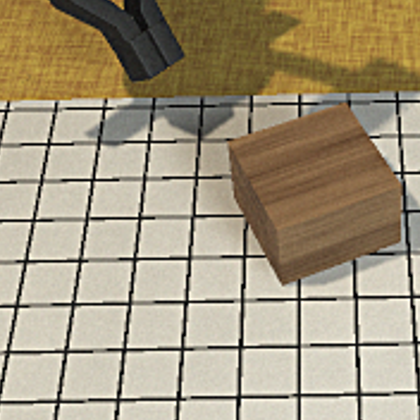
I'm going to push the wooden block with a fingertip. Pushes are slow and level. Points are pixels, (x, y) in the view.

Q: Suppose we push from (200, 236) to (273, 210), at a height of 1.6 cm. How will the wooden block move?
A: It slides along with almost no turn.
